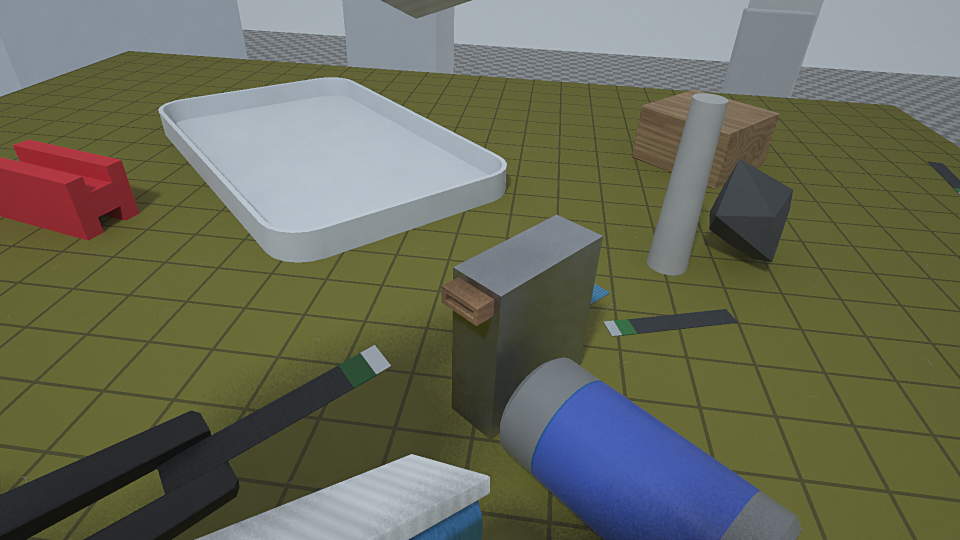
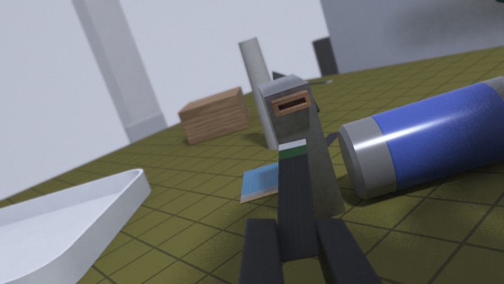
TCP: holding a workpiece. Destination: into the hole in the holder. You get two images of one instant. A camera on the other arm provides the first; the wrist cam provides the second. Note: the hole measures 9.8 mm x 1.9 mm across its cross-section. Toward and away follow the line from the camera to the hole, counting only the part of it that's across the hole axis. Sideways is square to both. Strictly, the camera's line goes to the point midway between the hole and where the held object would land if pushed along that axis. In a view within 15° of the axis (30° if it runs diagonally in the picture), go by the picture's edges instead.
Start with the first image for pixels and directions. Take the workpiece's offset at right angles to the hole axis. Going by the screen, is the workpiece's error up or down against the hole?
The error is down on the screen.

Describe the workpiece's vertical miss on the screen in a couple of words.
Too far down

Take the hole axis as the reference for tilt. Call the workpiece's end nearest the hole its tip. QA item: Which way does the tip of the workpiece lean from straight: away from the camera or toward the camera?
The tip leans 13° toward the camera.

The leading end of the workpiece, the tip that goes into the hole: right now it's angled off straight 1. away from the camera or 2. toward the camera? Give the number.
2

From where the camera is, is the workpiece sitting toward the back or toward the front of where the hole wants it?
back
